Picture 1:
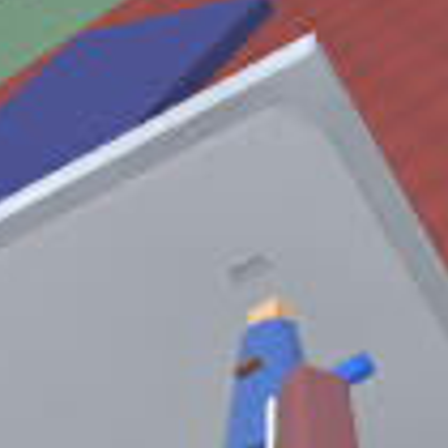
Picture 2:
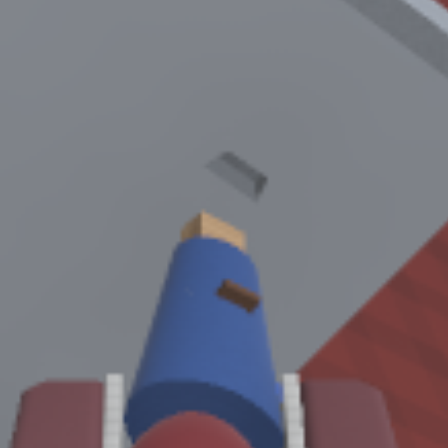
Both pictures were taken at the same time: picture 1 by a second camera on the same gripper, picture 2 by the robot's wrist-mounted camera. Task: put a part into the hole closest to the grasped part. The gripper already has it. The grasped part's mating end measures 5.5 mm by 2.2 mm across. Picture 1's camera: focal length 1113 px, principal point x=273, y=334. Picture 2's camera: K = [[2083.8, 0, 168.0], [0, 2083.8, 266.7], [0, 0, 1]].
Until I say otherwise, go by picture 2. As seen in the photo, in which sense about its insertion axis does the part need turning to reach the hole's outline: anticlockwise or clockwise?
clockwise

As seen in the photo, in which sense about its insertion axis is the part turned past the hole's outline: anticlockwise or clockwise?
anticlockwise

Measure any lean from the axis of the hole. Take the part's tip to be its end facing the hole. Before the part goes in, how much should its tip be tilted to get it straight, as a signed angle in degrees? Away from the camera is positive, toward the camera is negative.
+1.9°

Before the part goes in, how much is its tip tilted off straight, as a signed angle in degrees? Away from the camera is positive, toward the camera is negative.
-1.9°

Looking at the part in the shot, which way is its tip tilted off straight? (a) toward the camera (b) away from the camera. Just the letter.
a

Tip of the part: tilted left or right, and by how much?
Right by 3.2°

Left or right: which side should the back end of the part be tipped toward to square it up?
Right

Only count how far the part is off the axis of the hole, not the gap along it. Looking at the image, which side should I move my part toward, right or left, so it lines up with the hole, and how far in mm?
Right, 2 mm

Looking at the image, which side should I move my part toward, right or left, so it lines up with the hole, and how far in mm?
Right, 2 mm

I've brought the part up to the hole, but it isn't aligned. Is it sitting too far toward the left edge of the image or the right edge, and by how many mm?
The left edge, 2 mm

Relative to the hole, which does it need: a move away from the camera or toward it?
toward

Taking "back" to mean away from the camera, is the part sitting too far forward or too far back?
too far back
